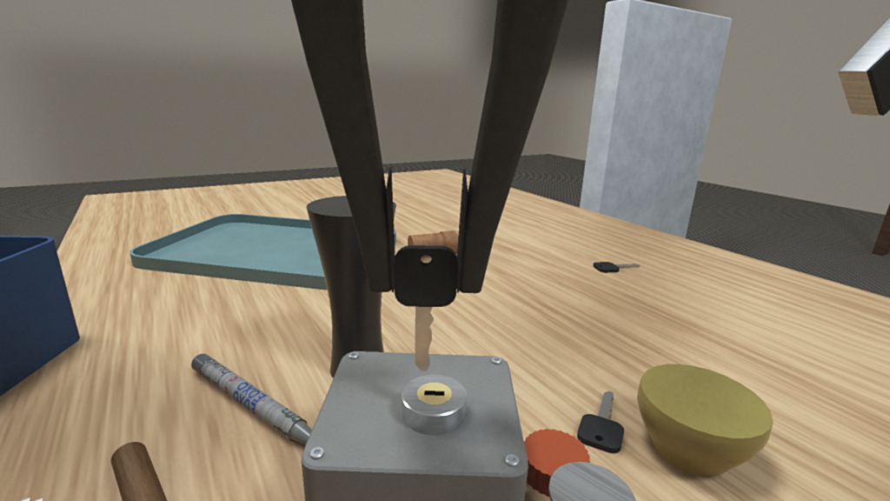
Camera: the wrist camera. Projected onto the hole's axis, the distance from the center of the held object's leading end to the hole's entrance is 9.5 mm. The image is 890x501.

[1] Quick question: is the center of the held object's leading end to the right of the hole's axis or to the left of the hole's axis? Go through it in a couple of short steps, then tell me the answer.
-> Tip at x=424, y=369, hole at x=434, y=393
Gap along the axis ≈ 9.5 mm
Pushed straight in, it lands at x=423, y=391
Its miss has a component of 10.5 px to the left
Scale that way ≈ 2.69 px/mm
Offset = 10.5 / 2.69 = 3.9 mm
=> left
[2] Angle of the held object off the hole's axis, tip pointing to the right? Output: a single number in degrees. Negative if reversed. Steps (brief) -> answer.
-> Tip at x=424, y=369
30 mm back along its center line: x=425, y=294
If it were straight, that would be at x=425, y=294
The difference has a component of 0.0 px to the right
At about 2.91 px/mm, that's 0.0 / 2.91 = 0.0 mm
Its top leans asin(0.0 / 30) = 0° that way
=> 0
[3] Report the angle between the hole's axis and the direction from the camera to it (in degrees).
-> 53°
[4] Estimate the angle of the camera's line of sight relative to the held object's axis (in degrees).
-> 56°
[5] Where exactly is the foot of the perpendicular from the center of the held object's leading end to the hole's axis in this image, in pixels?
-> x=434, y=371
